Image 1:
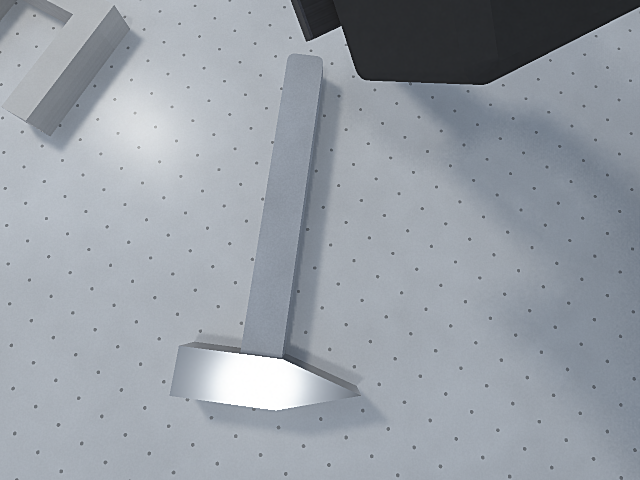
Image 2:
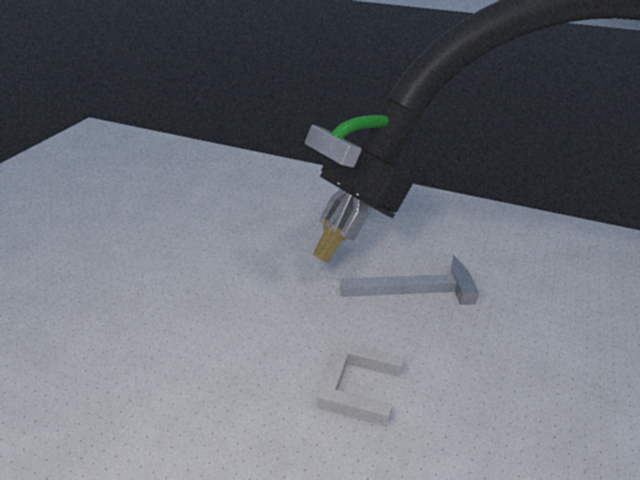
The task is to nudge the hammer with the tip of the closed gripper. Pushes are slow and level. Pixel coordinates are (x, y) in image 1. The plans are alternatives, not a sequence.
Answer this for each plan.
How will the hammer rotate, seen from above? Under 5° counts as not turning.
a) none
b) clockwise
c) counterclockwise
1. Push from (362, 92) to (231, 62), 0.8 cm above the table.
c
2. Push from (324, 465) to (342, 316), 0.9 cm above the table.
c
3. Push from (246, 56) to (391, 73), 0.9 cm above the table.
b
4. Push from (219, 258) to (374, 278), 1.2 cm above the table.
b
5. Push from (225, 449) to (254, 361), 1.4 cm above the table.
a
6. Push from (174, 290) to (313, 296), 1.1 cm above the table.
b
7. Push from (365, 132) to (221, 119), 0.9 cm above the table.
c
